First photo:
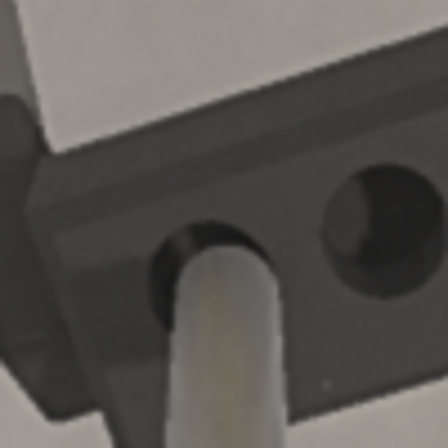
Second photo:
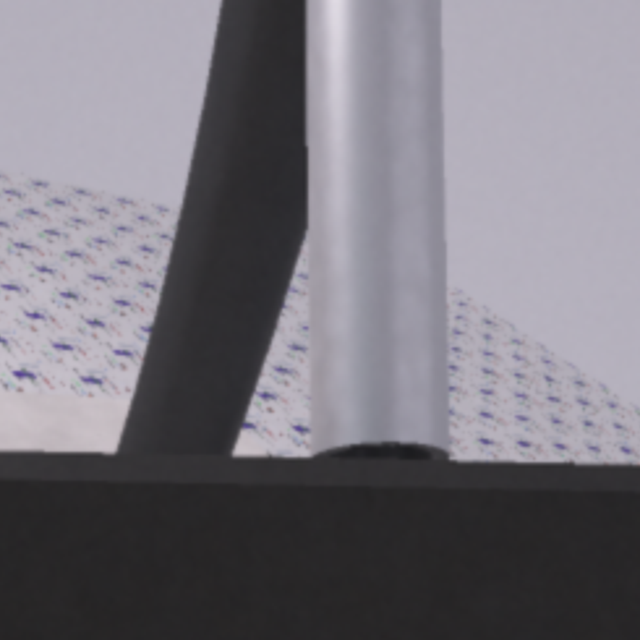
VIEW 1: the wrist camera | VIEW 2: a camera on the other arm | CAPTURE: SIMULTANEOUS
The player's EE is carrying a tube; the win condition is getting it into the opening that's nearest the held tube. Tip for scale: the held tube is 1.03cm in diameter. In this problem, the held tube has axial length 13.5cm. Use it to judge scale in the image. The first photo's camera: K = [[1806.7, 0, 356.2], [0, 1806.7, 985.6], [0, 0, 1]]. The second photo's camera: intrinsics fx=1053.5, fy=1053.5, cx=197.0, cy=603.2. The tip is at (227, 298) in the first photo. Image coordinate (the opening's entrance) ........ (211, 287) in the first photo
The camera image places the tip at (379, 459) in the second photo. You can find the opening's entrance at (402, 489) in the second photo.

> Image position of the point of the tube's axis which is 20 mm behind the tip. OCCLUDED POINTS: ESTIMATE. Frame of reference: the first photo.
(227, 369)

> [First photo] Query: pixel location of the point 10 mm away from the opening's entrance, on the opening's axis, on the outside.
(210, 319)

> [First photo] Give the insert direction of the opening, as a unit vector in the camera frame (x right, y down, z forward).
[-0.06, -0.61, 0.79]

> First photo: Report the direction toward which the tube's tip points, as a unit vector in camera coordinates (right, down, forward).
[-0.05, -0.62, 0.78]

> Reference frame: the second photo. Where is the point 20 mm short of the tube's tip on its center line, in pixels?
(375, 201)

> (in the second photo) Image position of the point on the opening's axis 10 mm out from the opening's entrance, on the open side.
(399, 356)

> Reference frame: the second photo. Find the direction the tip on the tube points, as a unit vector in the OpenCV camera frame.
[-0.01, 0.99, -0.11]

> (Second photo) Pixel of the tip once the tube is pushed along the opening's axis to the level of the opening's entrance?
(379, 491)

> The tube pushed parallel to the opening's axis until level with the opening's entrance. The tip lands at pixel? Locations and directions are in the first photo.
(227, 291)

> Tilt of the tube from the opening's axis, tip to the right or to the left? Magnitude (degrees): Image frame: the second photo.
0°

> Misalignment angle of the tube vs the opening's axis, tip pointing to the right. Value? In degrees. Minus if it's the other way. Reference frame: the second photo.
0

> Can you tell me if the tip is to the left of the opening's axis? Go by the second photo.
Yes

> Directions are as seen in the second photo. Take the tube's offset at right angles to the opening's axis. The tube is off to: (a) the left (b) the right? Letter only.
a

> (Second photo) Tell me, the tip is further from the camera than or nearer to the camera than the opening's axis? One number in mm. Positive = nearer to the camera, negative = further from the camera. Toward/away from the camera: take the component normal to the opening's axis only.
-0.4
